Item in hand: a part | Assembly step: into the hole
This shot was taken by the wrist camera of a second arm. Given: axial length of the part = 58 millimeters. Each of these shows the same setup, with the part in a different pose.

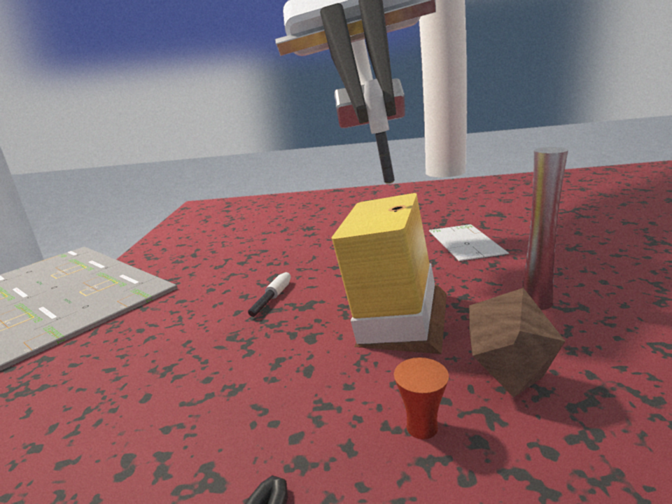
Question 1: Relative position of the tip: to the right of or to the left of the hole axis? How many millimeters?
Left, 1.3 mm
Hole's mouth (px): (397, 208)

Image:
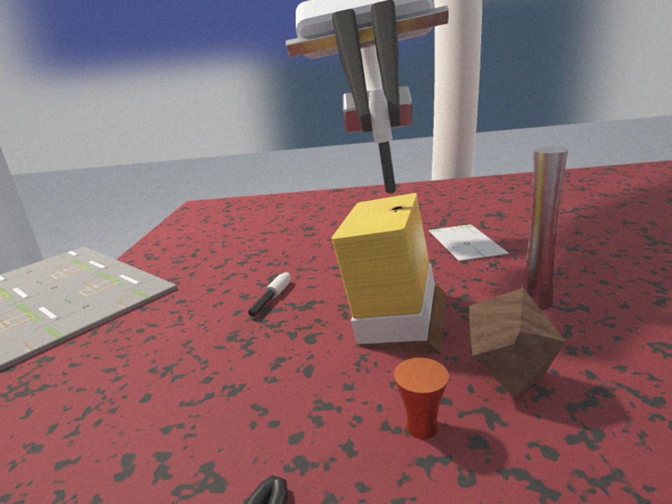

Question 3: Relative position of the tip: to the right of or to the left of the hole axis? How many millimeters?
Left, 1.7 mm
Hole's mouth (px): (397, 208)

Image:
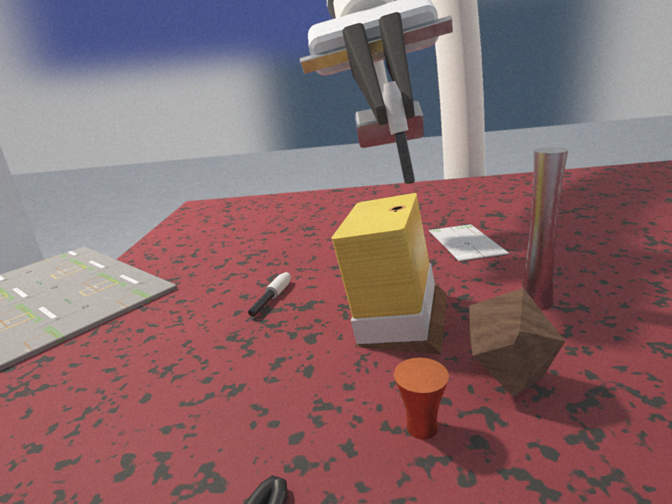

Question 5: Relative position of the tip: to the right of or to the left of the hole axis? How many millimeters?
Right, 10.2 mm
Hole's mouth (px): (397, 208)

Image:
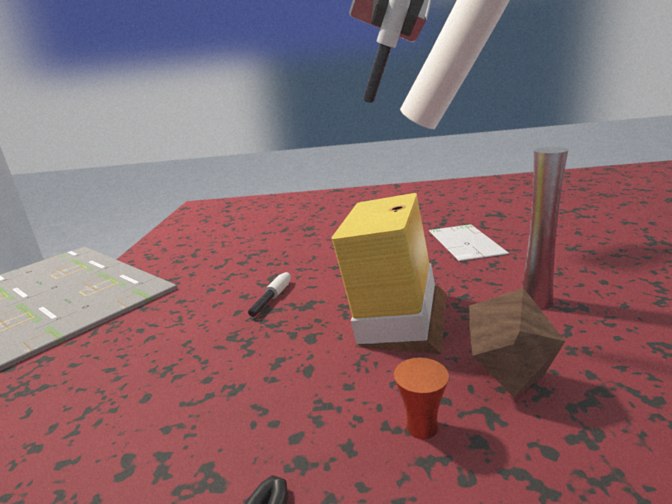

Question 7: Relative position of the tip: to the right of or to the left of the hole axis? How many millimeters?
Left, 4.1 mm
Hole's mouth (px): (397, 208)

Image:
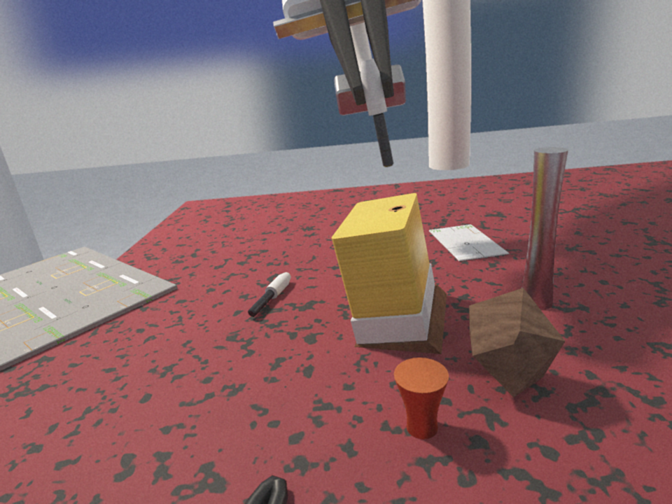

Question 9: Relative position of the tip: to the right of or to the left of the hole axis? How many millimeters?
0.0 mm
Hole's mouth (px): (397, 208)
